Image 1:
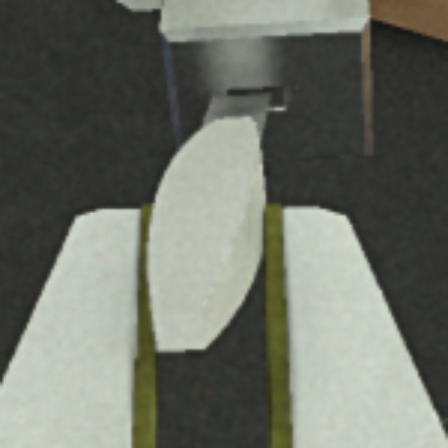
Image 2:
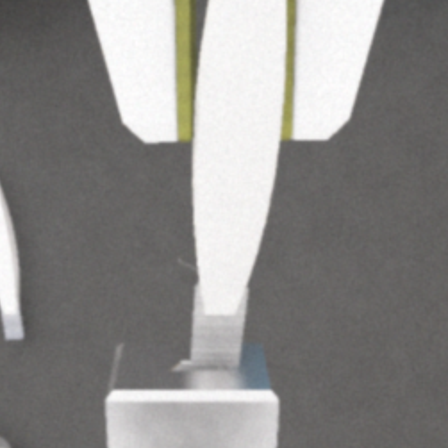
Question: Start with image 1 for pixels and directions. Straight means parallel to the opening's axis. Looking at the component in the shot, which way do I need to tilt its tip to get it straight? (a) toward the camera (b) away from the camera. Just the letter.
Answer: a
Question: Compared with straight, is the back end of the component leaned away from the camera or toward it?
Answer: Toward the camera
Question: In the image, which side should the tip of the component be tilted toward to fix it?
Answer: Left
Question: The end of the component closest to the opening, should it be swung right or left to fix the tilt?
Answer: It should be swung left.
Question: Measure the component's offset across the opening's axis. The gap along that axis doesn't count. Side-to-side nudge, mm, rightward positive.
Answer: 1.5 mm
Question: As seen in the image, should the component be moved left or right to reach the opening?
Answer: Right
